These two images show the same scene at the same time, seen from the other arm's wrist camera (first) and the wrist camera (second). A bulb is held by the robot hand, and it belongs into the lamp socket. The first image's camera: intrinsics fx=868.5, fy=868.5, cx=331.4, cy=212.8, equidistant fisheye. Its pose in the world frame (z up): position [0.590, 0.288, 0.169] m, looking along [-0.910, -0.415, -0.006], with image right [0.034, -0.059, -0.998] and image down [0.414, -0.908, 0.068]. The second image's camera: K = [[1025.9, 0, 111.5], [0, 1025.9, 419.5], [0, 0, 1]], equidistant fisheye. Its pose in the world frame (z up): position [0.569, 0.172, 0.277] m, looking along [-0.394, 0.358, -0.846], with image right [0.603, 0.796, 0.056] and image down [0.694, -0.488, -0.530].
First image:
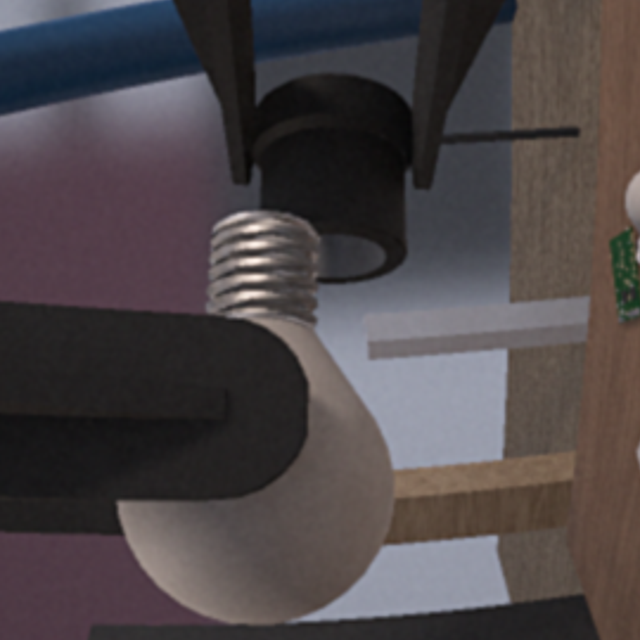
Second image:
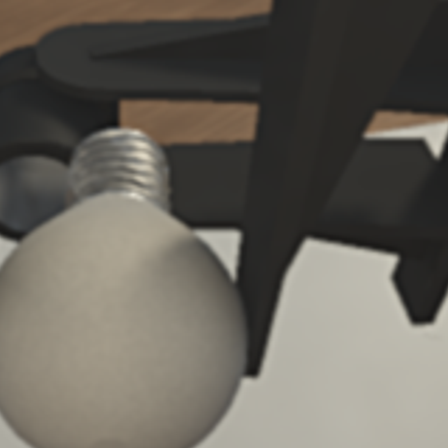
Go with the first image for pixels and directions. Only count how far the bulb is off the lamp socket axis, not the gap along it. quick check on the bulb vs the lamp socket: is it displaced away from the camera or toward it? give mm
toward the camera, 11.3 mm

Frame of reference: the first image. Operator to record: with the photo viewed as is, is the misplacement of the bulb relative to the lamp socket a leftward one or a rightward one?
Leftward

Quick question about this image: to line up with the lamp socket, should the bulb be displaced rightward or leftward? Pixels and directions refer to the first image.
It should be displaced rightward.
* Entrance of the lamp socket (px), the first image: x=332, y=257
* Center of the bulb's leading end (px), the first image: x=265, y=233
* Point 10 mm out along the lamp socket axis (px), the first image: x=331, y=324
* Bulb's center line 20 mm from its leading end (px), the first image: x=259, y=385
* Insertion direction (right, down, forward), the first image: [0.01, -0.89, 0.45]
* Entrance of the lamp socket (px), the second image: x=34, y=196
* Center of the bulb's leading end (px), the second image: x=118, y=165
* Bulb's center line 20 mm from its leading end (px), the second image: x=115, y=266
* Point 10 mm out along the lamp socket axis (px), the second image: x=29, y=243
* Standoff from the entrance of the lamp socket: 1.9 mm
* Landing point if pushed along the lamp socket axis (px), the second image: x=119, y=157
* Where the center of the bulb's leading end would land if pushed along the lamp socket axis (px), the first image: x=265, y=220
